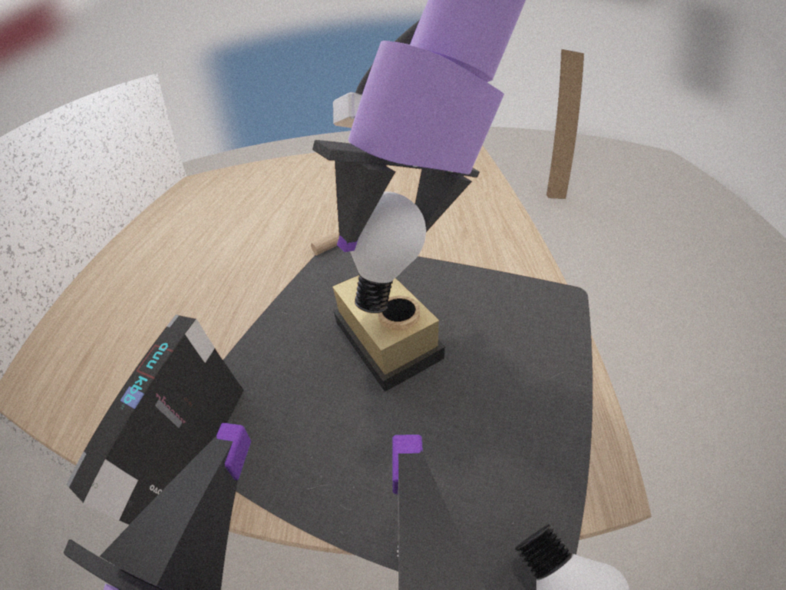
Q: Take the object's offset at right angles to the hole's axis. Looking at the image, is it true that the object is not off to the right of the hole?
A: Yes

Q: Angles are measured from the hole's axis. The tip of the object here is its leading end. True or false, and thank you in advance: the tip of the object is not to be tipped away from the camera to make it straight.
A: False

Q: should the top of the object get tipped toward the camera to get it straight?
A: yes

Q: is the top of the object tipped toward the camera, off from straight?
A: no

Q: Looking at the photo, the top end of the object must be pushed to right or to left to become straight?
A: left

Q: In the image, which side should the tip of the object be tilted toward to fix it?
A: Right

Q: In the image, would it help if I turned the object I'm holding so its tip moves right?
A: Yes

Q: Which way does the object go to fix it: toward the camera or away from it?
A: Away from the camera, 3 mm.
